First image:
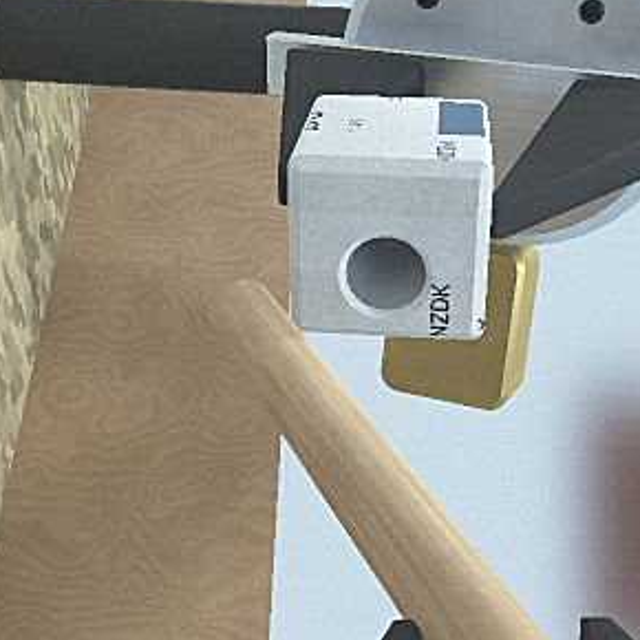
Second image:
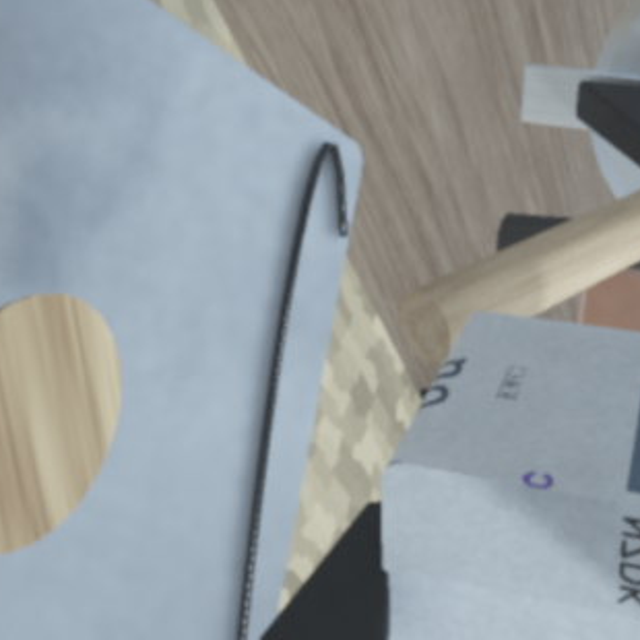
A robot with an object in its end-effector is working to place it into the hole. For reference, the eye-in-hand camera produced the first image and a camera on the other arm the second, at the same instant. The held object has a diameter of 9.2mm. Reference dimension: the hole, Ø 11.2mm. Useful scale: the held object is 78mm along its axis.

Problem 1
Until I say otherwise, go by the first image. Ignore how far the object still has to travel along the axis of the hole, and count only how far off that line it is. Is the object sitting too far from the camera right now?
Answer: Yes
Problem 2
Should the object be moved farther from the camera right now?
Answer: No
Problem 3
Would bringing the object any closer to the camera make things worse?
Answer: No
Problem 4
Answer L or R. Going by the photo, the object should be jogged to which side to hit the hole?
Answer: R
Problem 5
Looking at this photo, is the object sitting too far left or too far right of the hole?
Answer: It's sitting too far left.
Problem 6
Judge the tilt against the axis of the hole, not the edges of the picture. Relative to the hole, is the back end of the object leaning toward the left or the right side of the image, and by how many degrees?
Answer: Toward the right side, 29 degrees
